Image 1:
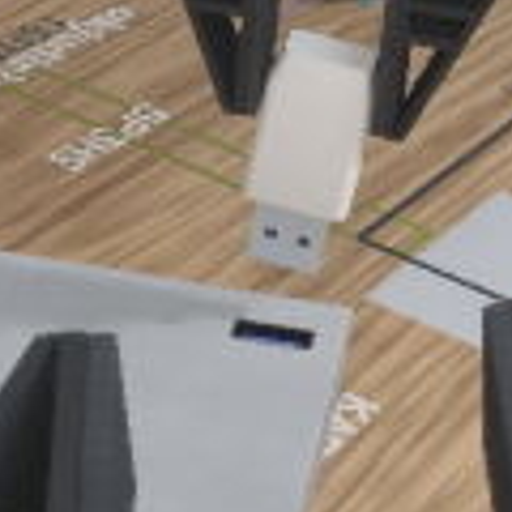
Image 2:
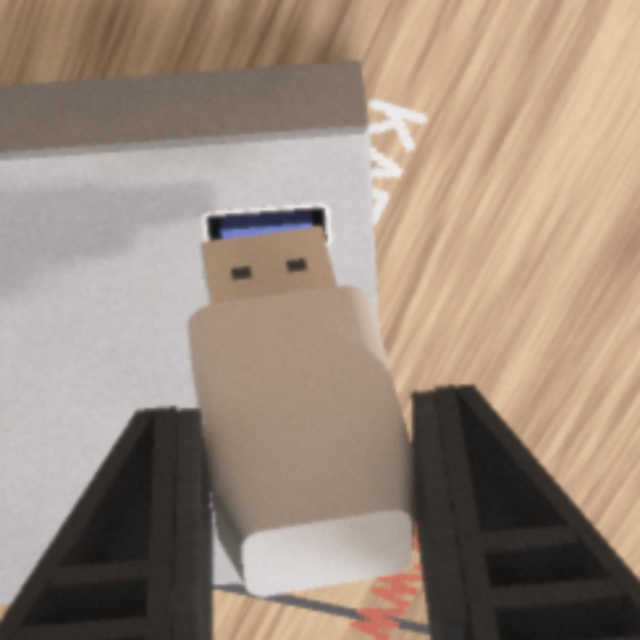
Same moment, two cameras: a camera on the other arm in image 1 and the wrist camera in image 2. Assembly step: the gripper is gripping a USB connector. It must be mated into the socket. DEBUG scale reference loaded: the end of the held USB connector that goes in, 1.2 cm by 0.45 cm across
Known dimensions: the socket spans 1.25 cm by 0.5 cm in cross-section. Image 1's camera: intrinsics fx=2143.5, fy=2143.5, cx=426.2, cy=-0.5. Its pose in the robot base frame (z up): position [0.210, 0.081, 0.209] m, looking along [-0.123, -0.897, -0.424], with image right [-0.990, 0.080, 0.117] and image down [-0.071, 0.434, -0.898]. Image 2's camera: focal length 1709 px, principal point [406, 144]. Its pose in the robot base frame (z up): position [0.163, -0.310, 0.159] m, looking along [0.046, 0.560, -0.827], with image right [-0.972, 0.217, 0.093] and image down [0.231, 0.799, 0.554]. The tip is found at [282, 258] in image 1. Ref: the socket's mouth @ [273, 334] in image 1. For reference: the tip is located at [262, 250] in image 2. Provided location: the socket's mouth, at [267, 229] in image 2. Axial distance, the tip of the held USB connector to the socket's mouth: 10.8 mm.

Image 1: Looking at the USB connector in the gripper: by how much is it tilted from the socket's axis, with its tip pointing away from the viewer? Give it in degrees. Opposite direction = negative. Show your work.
Tip at [282, 258]
30 mm back along its center line: [320, 100]
If it were straight, that would be at [300, 93]
The difference has a component of 3.9 px toward the viewer
At about 3.06 px/mm, that's 3.9 / 3.06 = 1.3 mm
Its back end leans asin(1.3 / 30) = 2° that way, so its tip points away from the viewer
So: 2

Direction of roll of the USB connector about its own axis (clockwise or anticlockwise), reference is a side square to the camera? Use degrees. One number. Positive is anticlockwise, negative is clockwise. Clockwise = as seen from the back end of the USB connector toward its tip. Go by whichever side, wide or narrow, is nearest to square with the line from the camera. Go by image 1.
-3

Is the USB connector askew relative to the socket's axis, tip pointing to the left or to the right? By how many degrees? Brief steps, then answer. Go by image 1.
Tip at [282, 258]
30 mm back along its center line: [320, 100]
If it were straight, that would be at [300, 93]
The difference has a component of 20.5 px to the right
At about 6.51 px/mm, that's 20.5 / 6.51 = 3.1 mm
Its back end leans asin(3.1 / 30) = 6° that way, so its tip points to the left
So: left, 6°

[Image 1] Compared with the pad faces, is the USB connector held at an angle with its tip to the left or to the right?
left

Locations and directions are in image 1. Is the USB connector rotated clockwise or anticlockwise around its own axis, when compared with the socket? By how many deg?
clockwise, 1°

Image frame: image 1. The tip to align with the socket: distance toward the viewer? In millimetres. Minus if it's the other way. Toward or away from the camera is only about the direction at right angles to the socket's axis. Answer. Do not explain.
5.5

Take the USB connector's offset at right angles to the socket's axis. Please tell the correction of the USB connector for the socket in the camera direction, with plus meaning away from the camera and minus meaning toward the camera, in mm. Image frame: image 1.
-5.5 mm
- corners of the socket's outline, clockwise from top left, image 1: [237, 319], [314, 332], [309, 349], [231, 336]
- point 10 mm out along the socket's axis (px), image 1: [278, 281]
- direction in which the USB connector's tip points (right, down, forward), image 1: [-0.22, 0.86, 0.45]
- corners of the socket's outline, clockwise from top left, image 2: [205, 215], [325, 206], [327, 244], [209, 253]
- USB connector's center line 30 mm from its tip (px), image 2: [310, 471]
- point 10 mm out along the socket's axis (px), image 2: [269, 289]
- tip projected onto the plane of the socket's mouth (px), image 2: [260, 187]
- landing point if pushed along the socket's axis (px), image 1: [276, 315]

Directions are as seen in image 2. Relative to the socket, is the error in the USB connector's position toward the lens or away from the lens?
Toward the lens
